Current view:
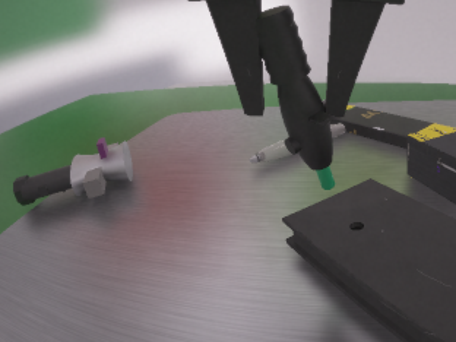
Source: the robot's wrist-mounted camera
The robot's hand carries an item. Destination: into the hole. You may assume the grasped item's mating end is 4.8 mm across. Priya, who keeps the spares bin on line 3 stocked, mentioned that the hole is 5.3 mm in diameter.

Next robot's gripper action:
Tilt the item's top 10° right and 12° away from the camera, pivoting on its leading end. Shift the item 8.8 mm right and 2.9 mm toward the camera. Then guide it straight in.
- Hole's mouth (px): (356, 226)
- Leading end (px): (328, 185)
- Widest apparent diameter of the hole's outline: 15 px
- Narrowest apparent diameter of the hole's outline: 8 px
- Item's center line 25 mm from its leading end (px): (307, 124)
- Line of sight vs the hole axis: 54°
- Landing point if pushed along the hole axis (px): (332, 223)
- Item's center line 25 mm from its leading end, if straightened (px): (322, 116)
